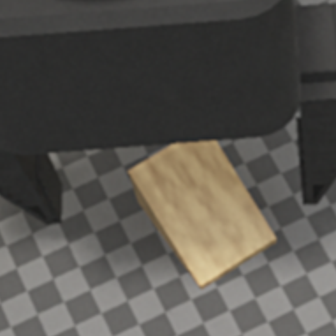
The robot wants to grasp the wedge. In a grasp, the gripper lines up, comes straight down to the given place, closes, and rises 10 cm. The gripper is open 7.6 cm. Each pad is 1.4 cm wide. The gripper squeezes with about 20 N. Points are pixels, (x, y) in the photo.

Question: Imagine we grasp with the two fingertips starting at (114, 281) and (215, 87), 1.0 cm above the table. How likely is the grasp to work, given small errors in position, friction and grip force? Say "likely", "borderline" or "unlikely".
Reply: borderline
